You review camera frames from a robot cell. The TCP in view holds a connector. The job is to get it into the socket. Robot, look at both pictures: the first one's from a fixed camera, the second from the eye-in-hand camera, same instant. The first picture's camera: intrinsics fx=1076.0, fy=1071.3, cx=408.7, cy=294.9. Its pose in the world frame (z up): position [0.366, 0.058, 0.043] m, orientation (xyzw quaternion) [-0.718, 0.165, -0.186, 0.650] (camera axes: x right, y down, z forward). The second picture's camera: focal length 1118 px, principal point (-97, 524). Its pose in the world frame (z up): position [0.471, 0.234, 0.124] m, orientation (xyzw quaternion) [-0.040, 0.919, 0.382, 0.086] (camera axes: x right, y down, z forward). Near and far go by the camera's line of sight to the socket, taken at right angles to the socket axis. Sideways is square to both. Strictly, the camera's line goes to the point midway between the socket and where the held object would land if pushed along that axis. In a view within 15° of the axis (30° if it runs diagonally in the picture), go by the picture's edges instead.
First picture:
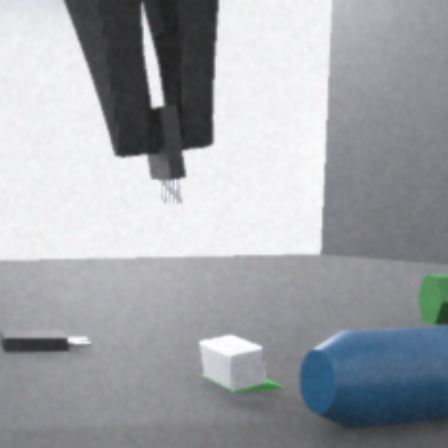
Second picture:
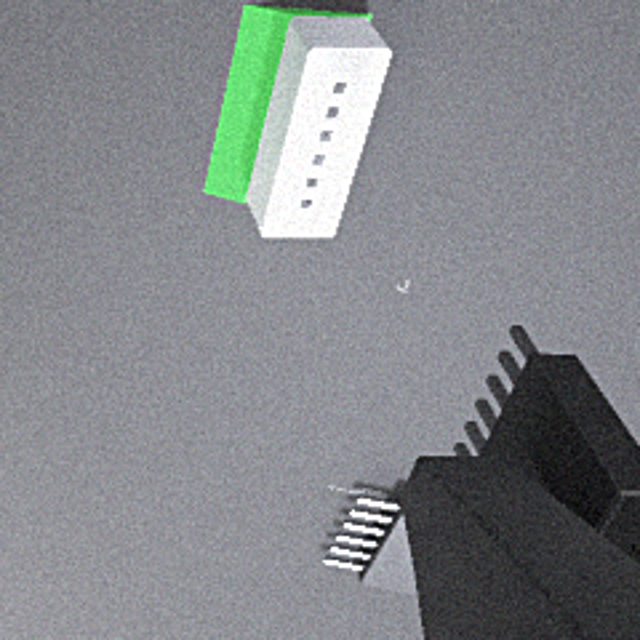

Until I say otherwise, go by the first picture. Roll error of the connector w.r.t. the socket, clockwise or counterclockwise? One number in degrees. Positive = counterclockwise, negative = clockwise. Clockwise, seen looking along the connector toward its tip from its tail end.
0
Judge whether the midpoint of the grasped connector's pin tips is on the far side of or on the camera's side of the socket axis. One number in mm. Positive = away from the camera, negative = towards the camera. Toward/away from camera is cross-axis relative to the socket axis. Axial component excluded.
3.1
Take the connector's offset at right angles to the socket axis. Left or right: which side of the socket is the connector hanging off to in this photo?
left
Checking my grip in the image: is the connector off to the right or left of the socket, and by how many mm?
Left, 8.1 mm
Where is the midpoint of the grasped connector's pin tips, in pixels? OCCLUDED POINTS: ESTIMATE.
(172, 203)
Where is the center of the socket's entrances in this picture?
(229, 345)
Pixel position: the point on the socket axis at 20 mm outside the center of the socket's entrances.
(217, 258)
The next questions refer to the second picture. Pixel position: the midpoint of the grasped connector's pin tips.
(485, 389)
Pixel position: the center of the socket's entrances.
(322, 148)
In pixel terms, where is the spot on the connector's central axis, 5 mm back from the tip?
(507, 427)
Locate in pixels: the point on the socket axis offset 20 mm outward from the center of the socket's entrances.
(379, 253)
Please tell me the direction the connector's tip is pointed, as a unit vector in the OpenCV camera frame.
[0.00, -0.71, 0.70]
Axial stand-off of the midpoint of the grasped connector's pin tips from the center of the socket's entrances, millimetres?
33.2 mm
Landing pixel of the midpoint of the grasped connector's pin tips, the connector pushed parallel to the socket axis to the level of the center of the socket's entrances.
(372, 196)
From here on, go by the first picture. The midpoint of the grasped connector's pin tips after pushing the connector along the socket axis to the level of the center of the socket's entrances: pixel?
(193, 347)
